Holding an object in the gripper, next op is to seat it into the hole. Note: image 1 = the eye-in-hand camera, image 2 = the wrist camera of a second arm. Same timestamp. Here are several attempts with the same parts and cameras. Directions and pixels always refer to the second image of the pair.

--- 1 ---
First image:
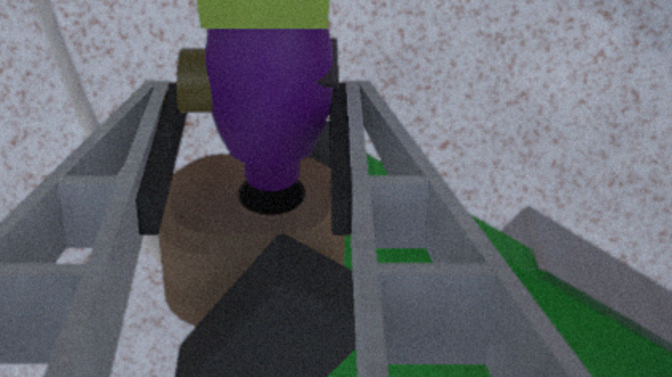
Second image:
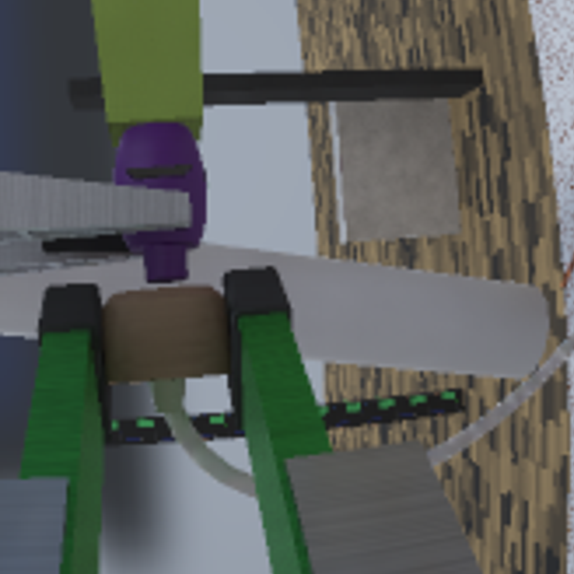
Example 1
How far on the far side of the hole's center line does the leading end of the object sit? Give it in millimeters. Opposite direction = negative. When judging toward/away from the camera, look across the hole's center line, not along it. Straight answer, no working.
0.0

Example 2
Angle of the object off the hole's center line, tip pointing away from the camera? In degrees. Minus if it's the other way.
0

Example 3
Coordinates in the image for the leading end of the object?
(167, 280)

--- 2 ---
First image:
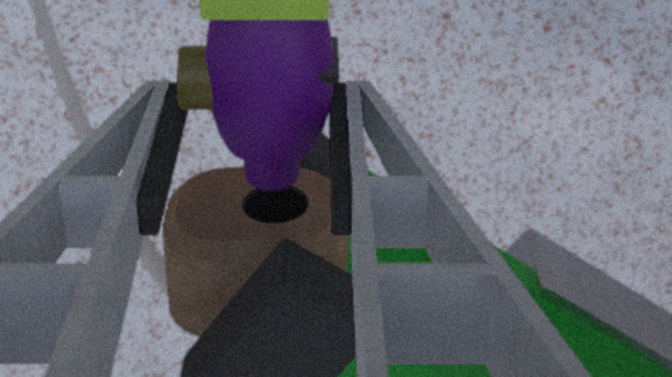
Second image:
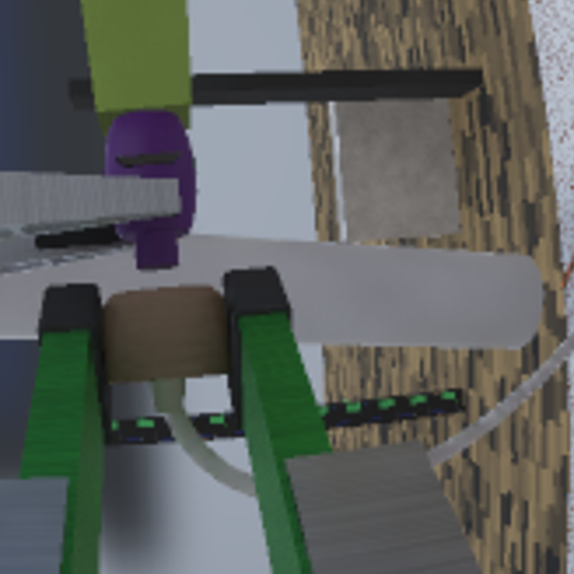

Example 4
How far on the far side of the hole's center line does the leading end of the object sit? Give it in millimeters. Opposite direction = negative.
0.4

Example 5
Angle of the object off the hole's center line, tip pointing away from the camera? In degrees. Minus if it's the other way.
0

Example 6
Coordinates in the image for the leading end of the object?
(158, 267)

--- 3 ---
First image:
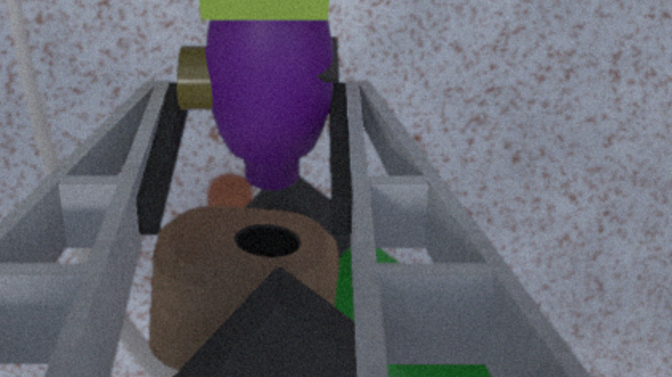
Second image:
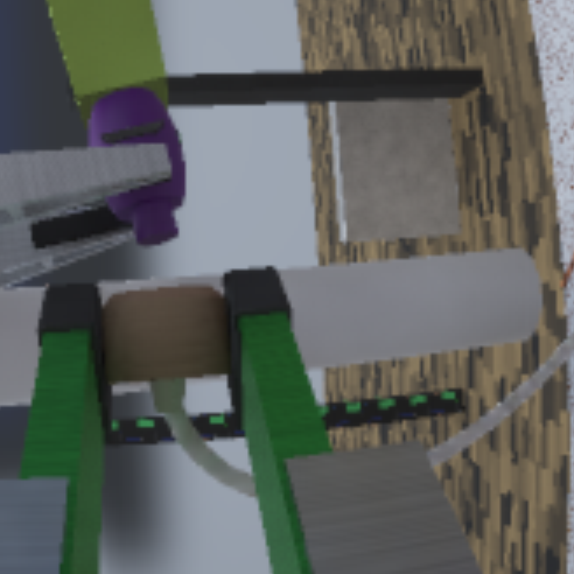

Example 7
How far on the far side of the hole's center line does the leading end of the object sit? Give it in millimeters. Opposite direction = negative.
0.2

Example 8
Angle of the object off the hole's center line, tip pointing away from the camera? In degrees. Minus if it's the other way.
-6

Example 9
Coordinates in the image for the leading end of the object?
(158, 239)

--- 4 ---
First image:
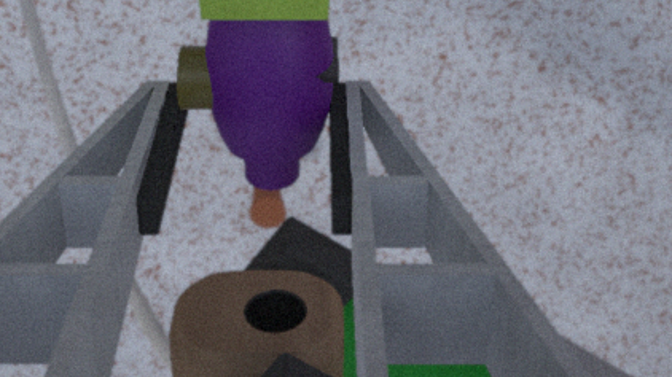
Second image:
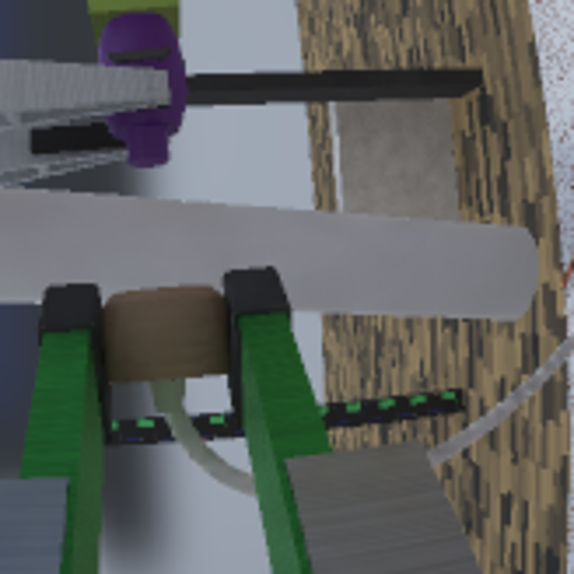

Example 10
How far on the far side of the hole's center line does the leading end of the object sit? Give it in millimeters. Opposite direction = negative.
0.0

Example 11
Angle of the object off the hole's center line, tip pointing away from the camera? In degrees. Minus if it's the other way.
0

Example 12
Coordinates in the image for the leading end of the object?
(148, 162)

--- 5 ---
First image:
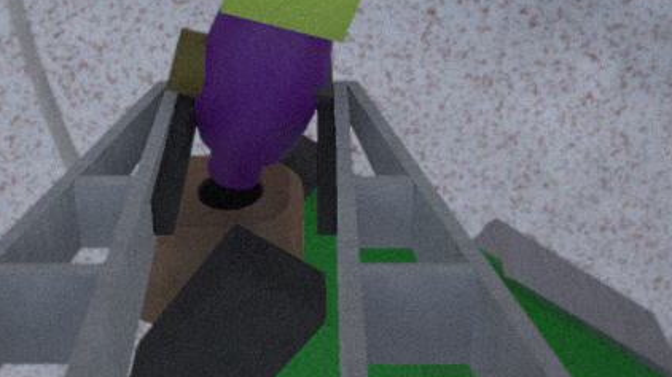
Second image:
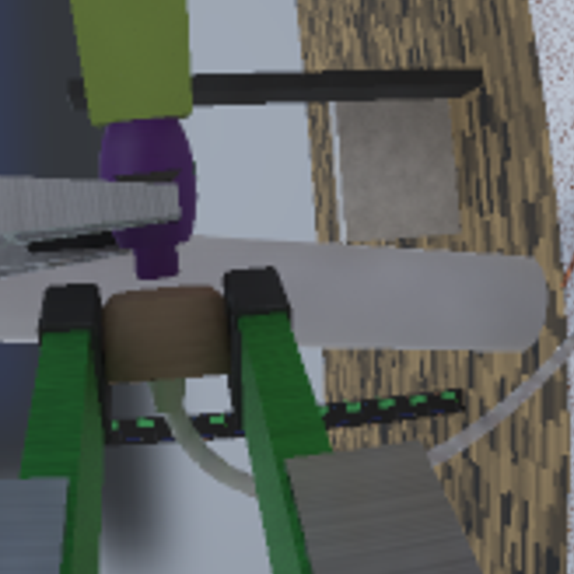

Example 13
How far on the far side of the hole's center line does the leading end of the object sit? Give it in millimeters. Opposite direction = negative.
-0.5

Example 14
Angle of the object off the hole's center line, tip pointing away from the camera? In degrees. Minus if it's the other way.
16

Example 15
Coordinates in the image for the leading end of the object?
(157, 276)

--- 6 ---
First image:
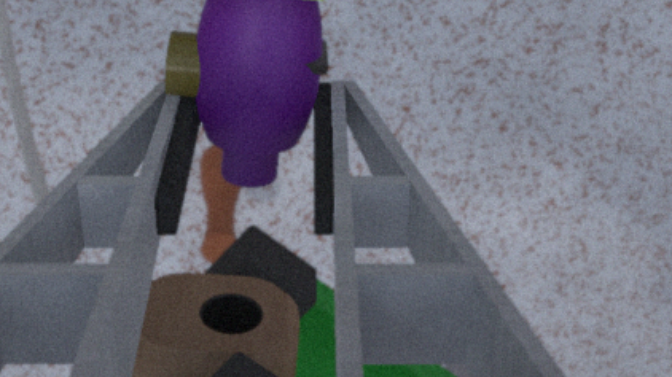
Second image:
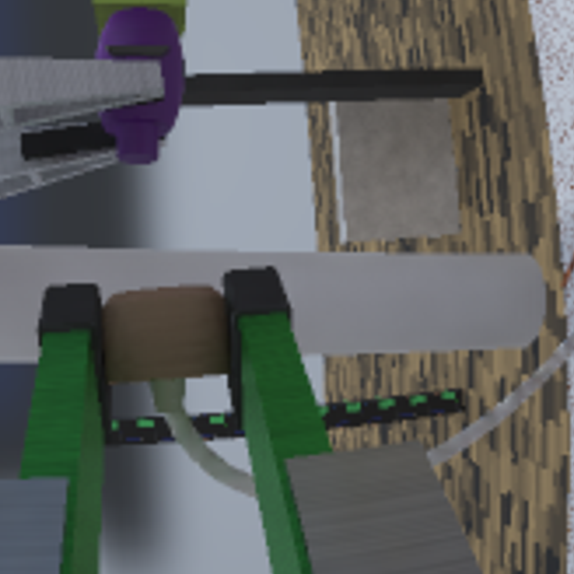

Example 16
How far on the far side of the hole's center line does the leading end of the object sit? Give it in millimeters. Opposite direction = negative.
-1.1

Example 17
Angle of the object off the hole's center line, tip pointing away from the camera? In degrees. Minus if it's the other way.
0

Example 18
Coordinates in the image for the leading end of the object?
(137, 159)
